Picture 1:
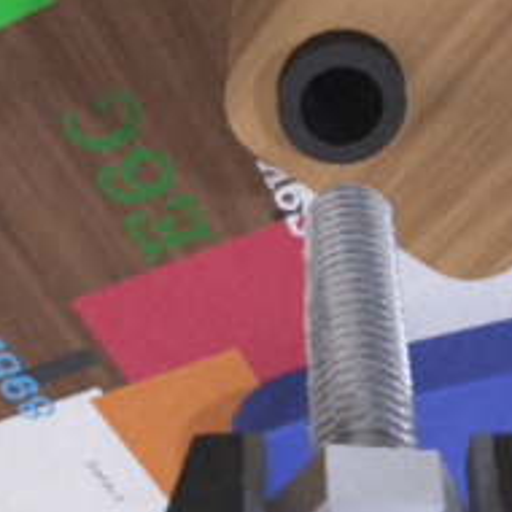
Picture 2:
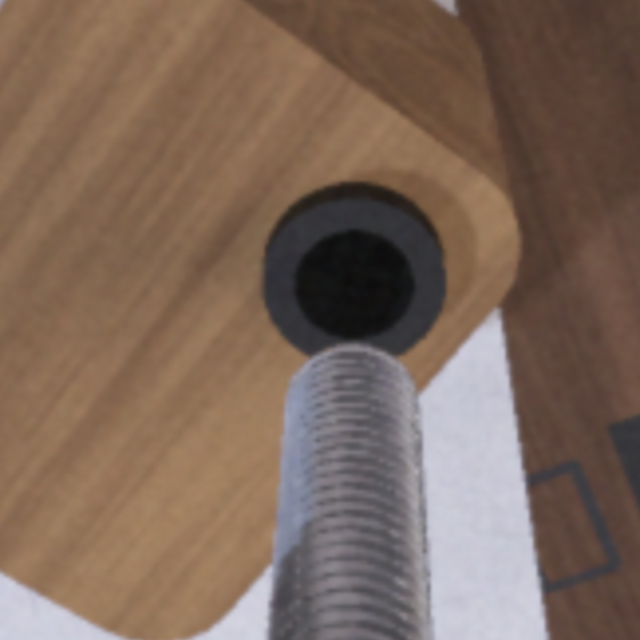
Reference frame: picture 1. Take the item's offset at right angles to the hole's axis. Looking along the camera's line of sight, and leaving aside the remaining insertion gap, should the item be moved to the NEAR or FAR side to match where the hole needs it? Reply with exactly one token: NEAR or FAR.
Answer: NEAR
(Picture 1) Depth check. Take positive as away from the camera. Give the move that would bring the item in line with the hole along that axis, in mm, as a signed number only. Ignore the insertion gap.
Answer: -1.5
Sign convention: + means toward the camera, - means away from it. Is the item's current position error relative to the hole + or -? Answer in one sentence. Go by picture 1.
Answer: The error is -.
